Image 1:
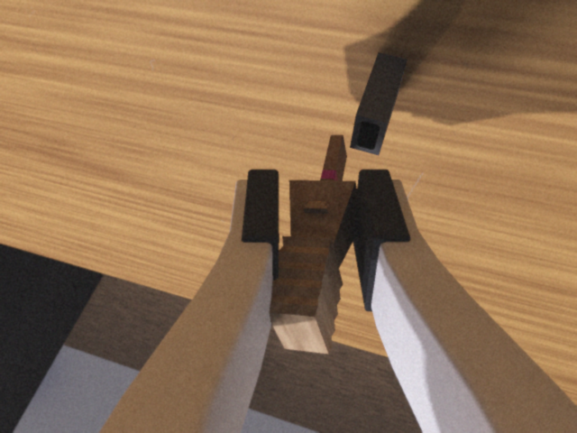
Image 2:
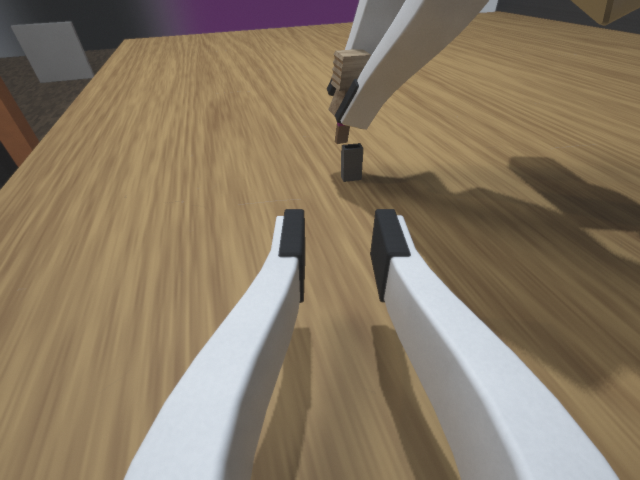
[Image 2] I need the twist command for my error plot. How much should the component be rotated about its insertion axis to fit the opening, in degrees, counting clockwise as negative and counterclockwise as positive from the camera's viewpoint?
-15°
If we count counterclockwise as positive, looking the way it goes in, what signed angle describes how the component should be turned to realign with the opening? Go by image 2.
-15°
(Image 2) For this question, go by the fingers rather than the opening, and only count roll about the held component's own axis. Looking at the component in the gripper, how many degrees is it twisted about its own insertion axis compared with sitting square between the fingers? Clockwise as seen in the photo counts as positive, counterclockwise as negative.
-13°
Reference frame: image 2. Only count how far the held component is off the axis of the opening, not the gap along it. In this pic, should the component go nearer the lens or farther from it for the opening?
Nearer
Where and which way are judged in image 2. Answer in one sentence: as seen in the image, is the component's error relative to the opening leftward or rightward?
Its error is leftward.
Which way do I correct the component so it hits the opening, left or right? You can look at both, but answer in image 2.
right
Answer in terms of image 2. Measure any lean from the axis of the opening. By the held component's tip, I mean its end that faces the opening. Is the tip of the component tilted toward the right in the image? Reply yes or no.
no
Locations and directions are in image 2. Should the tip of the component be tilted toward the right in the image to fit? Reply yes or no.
yes
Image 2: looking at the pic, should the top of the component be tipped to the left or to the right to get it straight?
left
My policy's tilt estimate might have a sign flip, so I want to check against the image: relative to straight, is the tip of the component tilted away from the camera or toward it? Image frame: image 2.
The tip is tilted away from the camera.
